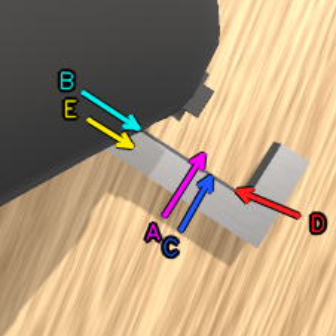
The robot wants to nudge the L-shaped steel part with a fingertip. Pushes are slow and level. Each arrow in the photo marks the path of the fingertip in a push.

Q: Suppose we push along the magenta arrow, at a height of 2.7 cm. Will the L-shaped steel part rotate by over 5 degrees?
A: Yes
